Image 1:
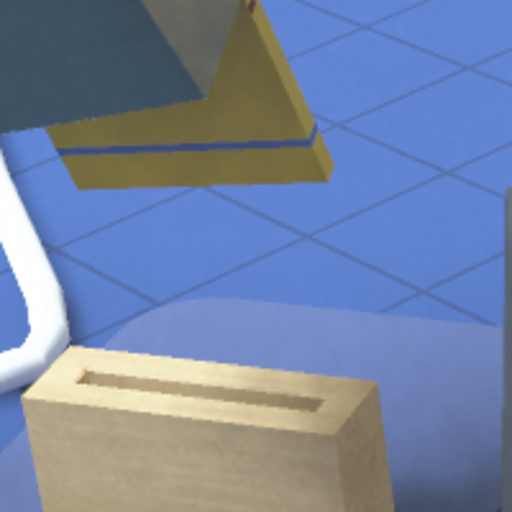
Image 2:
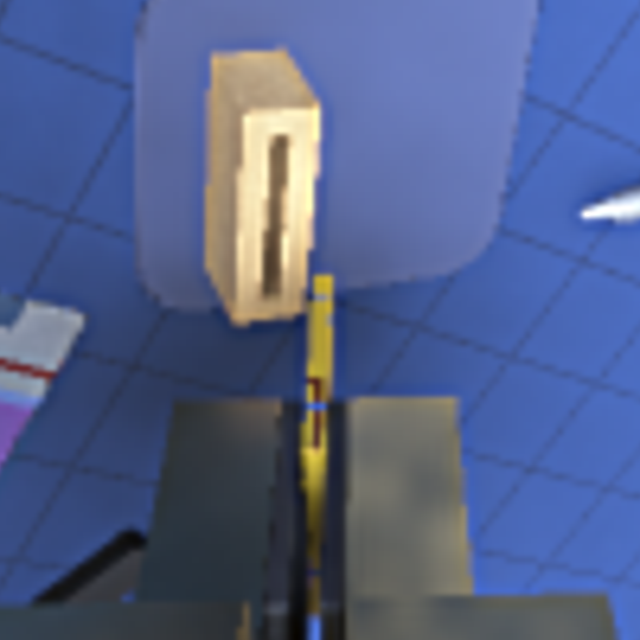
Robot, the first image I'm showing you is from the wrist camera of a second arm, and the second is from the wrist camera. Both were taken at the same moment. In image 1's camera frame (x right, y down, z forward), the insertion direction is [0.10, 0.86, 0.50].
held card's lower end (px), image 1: (205,179)
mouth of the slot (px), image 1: (198,389)
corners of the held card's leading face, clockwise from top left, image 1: (85,174), (335,166), (329,184), (78,191)
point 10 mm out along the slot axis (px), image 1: (182,292)
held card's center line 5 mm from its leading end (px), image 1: (185,139)
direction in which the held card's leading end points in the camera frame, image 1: [0.28, 0.63, 0.72]
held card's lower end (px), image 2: (324,358)
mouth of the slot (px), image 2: (275,220)
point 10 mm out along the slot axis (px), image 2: (301,266)
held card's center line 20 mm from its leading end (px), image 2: (320,465)
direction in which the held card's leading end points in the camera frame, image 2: [-0.03, -0.66, 0.75]
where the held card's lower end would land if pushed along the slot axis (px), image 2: (266,251)
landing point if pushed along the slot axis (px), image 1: (239,399)
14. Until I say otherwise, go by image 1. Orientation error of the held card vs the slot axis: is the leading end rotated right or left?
right
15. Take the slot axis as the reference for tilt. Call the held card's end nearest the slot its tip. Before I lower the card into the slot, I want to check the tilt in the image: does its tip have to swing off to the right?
No
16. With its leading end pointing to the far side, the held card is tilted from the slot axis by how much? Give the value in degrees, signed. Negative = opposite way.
17
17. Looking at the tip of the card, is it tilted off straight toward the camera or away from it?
Away
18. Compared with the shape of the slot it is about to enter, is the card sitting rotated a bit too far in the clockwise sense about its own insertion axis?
No
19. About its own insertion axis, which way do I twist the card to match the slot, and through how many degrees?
Clockwise, through 5 degrees.
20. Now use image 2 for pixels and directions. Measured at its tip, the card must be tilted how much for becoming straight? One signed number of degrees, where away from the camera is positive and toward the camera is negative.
-13°
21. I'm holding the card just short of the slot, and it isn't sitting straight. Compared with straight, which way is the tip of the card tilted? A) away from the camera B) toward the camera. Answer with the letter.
A
